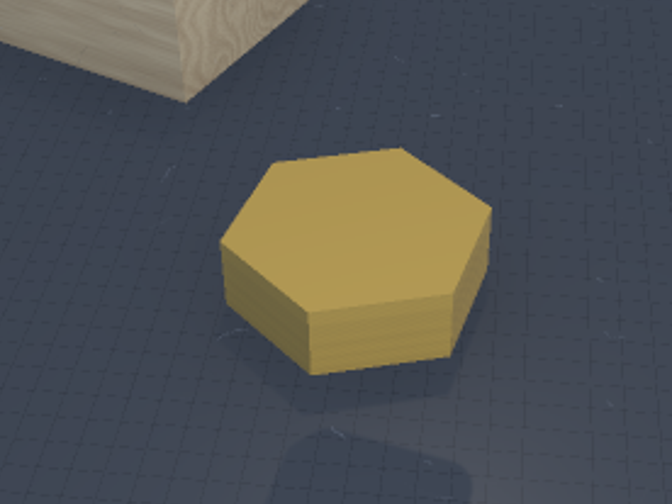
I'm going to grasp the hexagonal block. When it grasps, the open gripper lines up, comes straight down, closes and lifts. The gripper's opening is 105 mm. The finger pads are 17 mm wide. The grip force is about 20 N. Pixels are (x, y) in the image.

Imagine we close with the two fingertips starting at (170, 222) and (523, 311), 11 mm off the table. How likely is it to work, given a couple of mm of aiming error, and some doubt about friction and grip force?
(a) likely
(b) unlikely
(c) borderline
a
